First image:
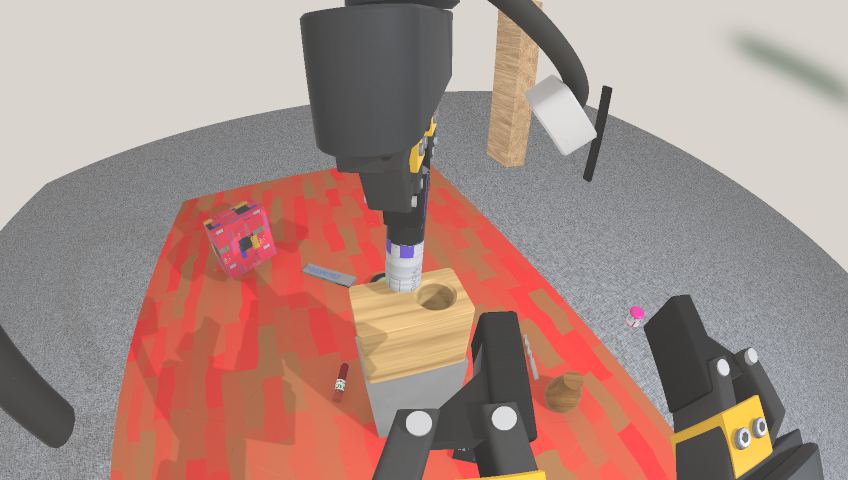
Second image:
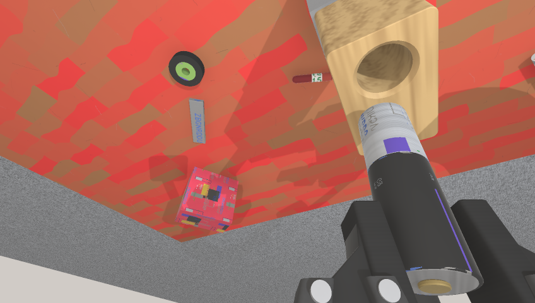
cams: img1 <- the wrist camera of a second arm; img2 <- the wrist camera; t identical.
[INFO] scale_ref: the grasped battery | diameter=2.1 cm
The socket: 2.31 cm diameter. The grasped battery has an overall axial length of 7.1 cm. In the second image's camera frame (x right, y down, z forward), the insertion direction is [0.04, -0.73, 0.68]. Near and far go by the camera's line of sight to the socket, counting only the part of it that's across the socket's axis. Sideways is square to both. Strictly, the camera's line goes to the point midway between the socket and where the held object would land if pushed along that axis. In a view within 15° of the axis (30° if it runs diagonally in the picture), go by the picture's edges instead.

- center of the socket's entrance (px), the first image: (435, 294)
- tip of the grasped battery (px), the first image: (402, 281)
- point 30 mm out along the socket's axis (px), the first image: (437, 256)
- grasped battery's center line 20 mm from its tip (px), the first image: (404, 253)
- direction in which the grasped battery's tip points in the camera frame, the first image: [-0.06, 0.86, 0.51]
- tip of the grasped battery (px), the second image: (381, 121)
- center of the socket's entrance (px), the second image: (385, 72)
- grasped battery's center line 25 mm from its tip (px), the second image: (393, 159)
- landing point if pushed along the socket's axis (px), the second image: (376, 109)
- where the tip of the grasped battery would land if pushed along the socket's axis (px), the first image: (403, 292)
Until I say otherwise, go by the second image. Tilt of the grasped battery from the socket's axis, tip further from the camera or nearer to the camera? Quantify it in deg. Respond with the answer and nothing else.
5.6° further
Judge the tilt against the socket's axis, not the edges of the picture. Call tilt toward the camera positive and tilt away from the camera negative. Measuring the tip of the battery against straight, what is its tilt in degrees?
-5.6°
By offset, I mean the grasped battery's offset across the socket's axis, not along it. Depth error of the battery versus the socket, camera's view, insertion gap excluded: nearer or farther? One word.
farther
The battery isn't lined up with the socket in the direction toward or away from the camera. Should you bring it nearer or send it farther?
Nearer
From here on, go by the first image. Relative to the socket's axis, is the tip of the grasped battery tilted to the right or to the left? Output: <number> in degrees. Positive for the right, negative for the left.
-3.0
